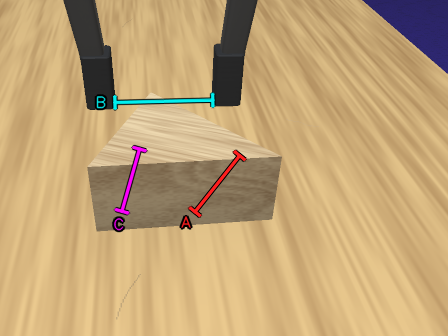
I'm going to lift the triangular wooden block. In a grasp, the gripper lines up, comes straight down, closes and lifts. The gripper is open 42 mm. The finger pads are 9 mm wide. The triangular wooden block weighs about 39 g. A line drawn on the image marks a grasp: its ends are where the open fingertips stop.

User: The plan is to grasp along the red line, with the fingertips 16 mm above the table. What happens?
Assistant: It's held firmly, and lifts cleanly.
